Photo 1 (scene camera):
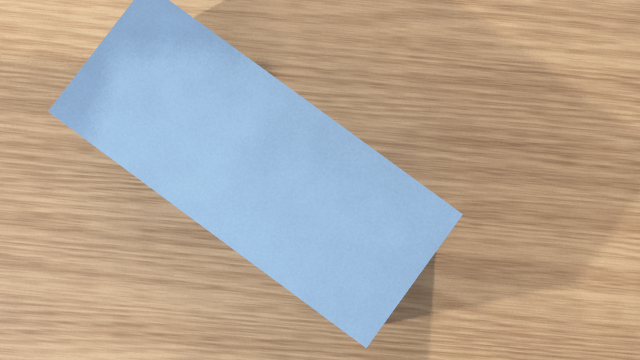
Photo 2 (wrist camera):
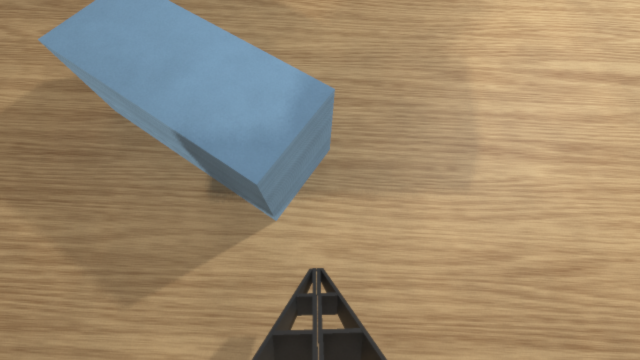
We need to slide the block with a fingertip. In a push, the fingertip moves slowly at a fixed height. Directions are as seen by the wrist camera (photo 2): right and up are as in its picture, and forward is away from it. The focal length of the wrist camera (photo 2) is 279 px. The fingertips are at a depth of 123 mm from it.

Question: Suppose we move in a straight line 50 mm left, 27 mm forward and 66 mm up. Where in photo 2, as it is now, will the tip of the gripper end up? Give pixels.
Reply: (223, 133)

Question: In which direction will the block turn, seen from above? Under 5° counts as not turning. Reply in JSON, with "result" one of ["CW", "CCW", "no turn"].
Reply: {"result": "no turn"}

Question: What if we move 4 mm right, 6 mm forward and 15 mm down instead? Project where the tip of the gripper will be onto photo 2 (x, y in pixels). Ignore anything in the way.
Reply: (325, 302)

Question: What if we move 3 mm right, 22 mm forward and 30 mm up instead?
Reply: (322, 202)
